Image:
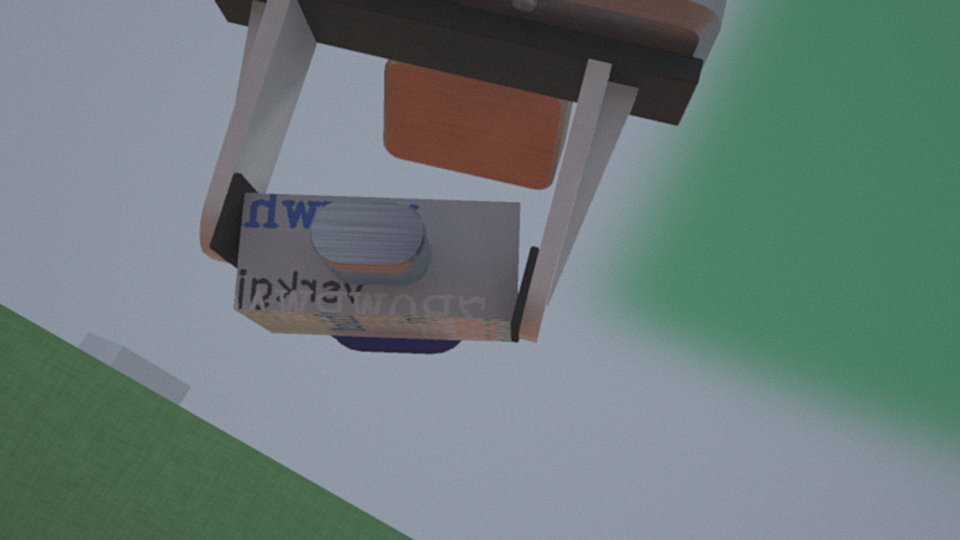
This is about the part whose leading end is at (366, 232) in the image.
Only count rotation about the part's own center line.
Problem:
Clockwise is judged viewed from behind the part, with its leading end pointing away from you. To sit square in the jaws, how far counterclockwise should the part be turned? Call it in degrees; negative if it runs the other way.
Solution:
13
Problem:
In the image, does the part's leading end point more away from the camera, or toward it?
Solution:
Toward
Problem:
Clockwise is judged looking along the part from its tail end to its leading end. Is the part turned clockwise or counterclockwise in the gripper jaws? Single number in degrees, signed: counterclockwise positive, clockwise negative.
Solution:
-13
